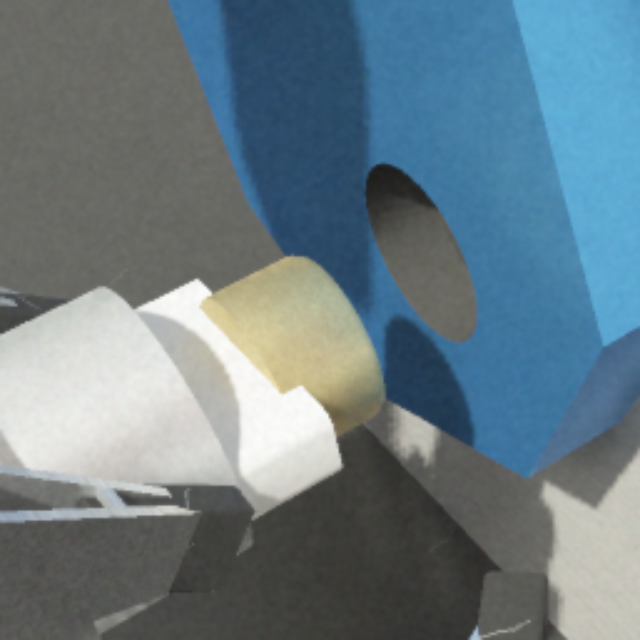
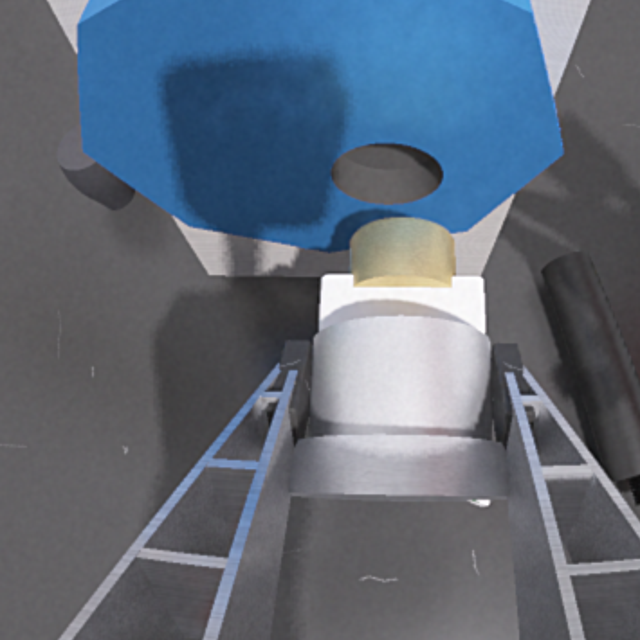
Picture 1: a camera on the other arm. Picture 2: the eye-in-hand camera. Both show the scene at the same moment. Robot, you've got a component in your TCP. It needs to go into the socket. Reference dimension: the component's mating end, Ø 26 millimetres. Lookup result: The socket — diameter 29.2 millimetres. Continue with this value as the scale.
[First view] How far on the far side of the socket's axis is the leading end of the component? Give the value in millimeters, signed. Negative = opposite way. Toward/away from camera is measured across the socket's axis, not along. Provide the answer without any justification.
-1

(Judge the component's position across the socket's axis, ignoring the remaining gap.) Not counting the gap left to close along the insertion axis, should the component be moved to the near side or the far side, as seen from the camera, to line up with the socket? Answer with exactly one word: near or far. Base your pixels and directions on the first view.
far

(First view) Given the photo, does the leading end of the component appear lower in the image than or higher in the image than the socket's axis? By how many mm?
Lower, 5 mm

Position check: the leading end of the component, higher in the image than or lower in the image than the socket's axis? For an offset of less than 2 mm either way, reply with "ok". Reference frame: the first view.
Lower
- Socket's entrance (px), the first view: (419, 255)
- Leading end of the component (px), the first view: (336, 334)
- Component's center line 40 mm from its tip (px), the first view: (88, 466)
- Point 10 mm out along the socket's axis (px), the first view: (364, 283)
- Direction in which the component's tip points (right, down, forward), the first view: [0.79, -0.49, 0.35]
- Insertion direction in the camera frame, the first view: [0.79, -0.49, 0.35]
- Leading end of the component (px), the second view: (402, 241)
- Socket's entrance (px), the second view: (387, 176)
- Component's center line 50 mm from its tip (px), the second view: (400, 444)
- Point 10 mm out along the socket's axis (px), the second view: (386, 209)
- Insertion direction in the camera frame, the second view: [0.03, -0.94, 0.33]
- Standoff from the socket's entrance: 18 mm
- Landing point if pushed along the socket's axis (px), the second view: (403, 181)
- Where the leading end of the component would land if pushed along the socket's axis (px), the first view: (437, 281)

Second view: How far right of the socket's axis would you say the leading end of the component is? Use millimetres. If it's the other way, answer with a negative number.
4

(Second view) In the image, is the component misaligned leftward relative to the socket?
No
